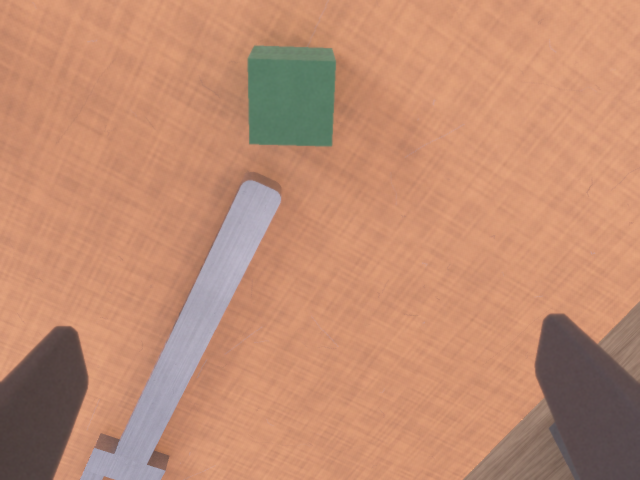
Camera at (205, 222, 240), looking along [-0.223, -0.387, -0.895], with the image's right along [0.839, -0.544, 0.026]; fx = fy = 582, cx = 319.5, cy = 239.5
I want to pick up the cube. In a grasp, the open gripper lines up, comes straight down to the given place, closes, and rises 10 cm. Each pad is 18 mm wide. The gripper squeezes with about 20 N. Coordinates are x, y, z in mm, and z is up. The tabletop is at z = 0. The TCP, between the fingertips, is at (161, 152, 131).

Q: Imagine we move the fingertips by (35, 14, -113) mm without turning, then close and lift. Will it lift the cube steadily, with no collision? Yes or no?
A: Yes

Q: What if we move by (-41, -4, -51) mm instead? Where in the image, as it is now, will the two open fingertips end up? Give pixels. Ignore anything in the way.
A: (50, 321) and (372, 313)

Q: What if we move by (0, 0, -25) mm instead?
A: (116, 295) and (506, 286)

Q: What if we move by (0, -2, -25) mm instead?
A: (120, 303) and (509, 294)

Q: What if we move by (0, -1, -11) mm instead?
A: (99, 330) and (524, 319)
